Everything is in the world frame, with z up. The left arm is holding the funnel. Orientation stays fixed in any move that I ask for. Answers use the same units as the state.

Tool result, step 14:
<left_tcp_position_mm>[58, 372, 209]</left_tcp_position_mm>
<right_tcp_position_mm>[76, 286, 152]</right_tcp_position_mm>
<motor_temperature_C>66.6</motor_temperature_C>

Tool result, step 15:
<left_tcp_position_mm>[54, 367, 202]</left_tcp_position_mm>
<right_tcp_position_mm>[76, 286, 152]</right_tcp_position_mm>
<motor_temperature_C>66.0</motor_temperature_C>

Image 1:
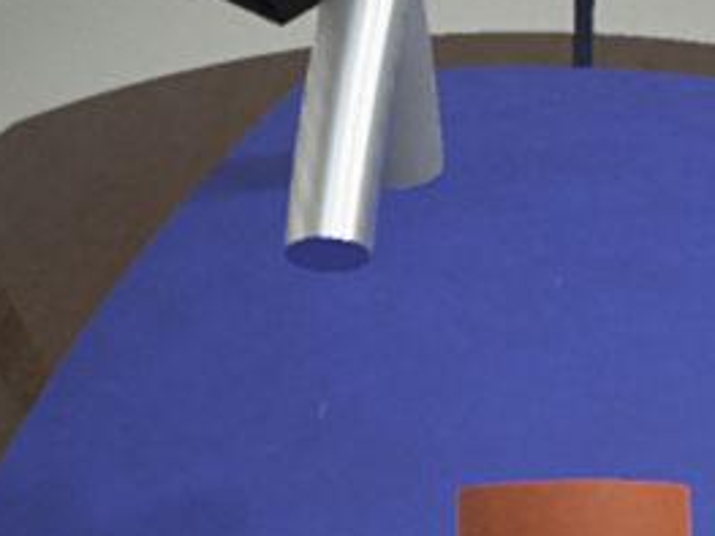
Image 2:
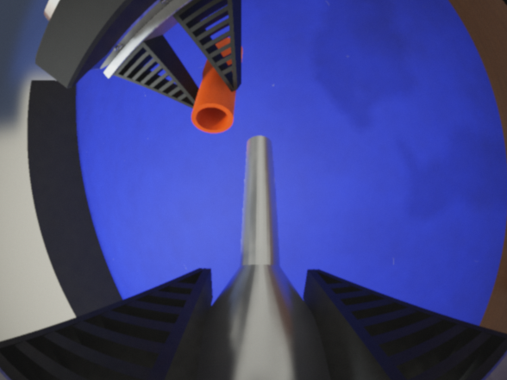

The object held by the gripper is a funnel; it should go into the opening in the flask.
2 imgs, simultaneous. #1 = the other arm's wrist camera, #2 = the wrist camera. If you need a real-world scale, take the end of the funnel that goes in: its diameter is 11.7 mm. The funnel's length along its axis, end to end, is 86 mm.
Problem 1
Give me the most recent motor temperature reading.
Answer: 66.0 C

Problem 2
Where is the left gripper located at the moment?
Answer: [54, 367, 202]

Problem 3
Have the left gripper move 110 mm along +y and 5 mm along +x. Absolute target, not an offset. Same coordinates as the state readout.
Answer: [59, 477, 202]
